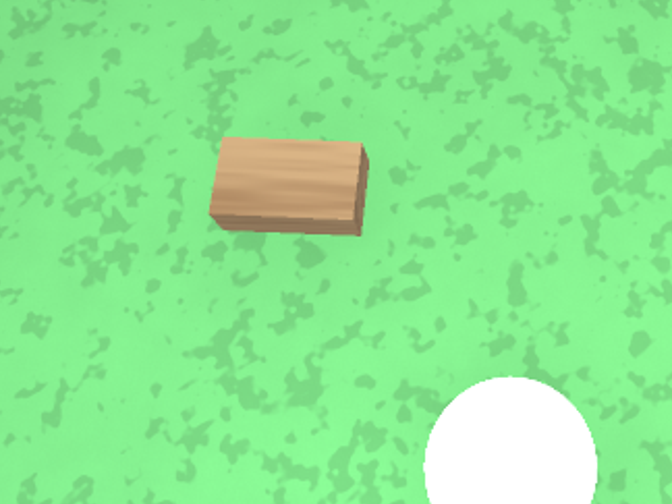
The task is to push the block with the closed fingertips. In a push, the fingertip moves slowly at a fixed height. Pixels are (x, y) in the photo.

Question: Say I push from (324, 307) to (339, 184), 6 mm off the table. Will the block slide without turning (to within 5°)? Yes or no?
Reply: No

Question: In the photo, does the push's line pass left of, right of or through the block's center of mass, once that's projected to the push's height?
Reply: Right of it

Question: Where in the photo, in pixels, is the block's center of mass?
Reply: (292, 186)
